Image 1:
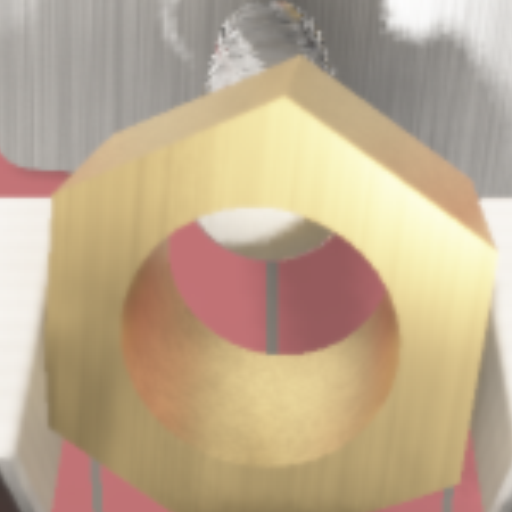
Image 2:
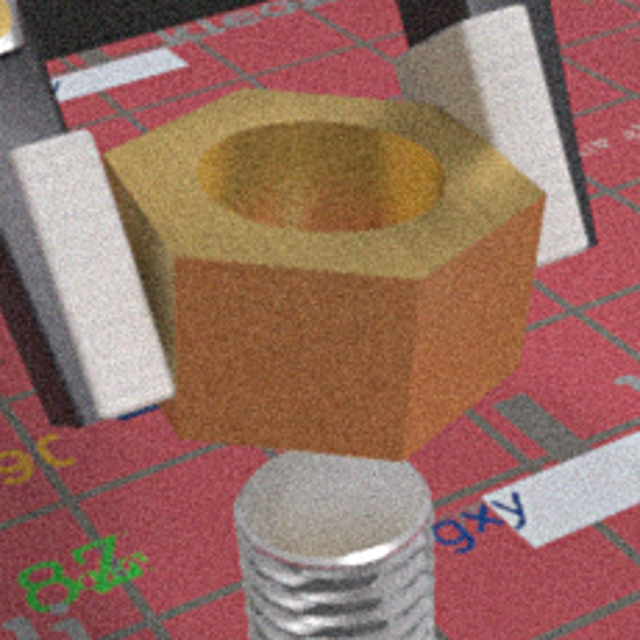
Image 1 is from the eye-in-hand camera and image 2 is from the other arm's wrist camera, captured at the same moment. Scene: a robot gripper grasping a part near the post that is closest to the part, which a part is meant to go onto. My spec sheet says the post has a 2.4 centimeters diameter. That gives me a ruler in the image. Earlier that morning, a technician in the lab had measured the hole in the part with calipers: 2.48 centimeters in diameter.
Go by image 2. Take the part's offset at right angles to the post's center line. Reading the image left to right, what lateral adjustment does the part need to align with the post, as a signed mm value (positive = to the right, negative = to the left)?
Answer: +0.9 mm
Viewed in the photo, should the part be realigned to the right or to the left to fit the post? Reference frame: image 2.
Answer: Right
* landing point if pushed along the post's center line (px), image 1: [277, 185]
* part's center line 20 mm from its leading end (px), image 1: [259, 339]
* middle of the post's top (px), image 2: [332, 496]
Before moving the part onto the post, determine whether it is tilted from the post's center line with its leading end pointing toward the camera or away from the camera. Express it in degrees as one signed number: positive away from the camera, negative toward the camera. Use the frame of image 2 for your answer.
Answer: -1
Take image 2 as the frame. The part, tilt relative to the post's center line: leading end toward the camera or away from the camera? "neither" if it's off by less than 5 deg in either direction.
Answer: neither
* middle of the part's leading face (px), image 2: [313, 349]
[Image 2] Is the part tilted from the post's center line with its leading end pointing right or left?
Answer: left
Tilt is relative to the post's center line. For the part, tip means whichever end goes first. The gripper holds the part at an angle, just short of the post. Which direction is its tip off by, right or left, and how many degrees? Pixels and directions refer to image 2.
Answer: Left, 6 degrees
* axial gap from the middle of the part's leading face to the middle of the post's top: 20.8 mm
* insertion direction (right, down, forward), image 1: [-0.01, -0.26, 0.97]
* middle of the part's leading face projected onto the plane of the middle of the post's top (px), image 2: [324, 498]
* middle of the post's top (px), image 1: [270, 183]
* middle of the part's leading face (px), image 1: [279, 252]
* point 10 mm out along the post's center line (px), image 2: [327, 428]
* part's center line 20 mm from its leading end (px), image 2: [321, 177]
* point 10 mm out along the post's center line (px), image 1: [270, 212]
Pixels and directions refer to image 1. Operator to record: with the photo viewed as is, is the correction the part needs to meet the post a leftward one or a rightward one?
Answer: Leftward
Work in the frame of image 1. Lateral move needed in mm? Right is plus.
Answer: -0.9 mm
